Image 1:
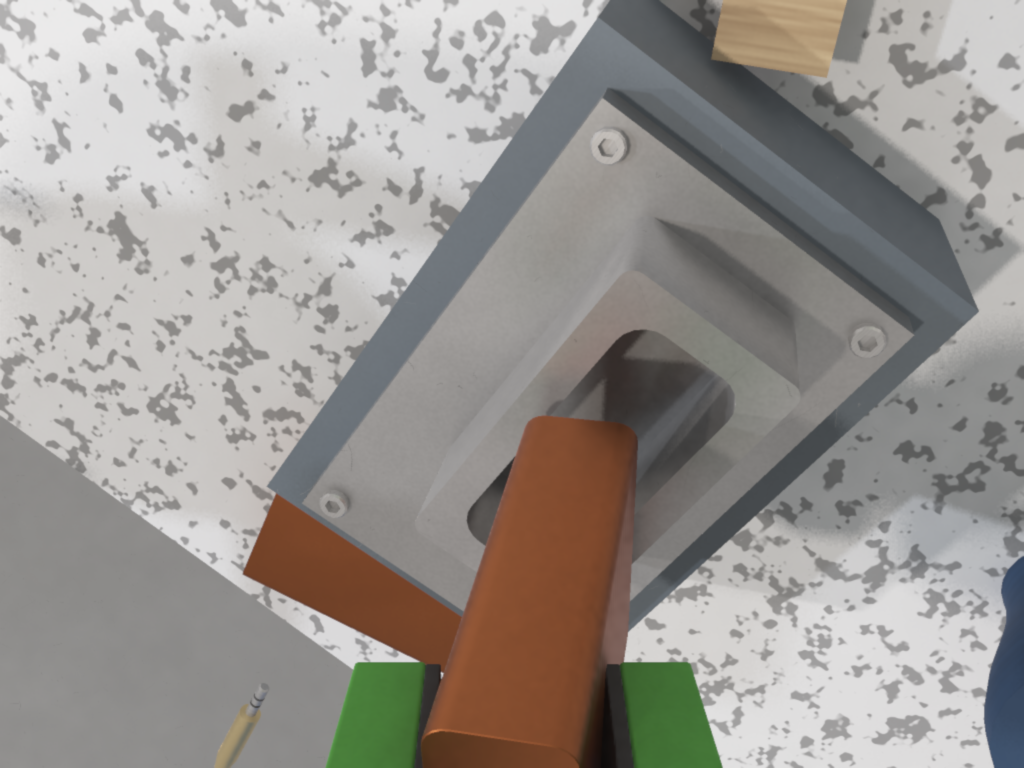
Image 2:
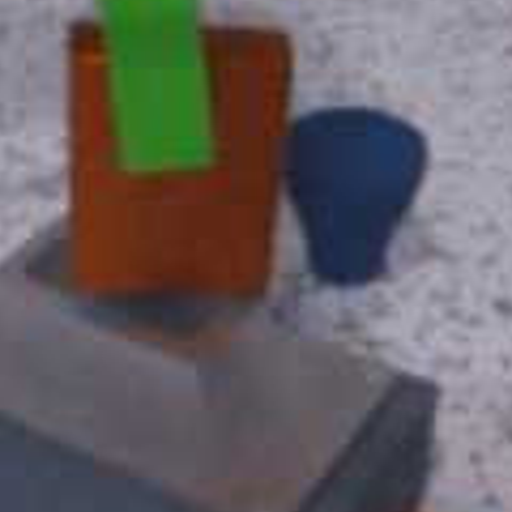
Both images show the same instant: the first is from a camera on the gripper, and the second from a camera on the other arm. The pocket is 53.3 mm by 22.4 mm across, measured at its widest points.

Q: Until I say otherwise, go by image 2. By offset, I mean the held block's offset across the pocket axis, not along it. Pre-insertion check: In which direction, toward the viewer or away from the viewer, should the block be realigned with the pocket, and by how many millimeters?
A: Away from the viewer, 1.6 mm
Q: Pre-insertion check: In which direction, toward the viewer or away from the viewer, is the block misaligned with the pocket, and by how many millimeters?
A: Toward the viewer, 1.6 mm
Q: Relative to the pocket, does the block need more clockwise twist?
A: Yes.
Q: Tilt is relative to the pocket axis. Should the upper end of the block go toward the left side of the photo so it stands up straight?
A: Yes
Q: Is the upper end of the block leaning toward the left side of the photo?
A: No
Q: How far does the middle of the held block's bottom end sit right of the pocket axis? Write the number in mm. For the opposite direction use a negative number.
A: 11.3
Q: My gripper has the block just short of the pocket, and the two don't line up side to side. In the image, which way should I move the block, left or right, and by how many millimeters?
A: Left, 11.3 mm
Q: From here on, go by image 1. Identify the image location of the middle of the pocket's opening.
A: [593, 466]
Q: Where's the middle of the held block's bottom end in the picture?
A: [579, 538]
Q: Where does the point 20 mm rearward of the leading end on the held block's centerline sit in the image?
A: [560, 623]
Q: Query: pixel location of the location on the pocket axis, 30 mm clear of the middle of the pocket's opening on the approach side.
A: [565, 578]
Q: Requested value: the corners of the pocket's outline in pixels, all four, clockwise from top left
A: [637, 315], [750, 398], [555, 593], [454, 525]
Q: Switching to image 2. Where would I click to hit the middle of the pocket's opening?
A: [126, 283]
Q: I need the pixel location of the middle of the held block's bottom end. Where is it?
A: [170, 269]
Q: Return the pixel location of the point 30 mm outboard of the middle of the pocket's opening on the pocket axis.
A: [119, 183]
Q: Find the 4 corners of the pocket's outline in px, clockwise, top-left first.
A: [13, 272], [67, 229], [239, 295], [191, 344]
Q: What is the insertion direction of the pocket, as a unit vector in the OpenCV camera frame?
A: [-0.03, 0.76, 0.65]
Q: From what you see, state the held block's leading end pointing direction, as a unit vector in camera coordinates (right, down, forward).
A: [-0.10, 0.76, 0.64]
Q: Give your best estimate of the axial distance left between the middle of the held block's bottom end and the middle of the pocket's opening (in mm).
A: 5.3
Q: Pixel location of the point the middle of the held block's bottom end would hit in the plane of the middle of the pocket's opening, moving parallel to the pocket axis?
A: [171, 285]
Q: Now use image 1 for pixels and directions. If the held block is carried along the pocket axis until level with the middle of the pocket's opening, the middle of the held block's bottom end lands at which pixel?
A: [583, 520]
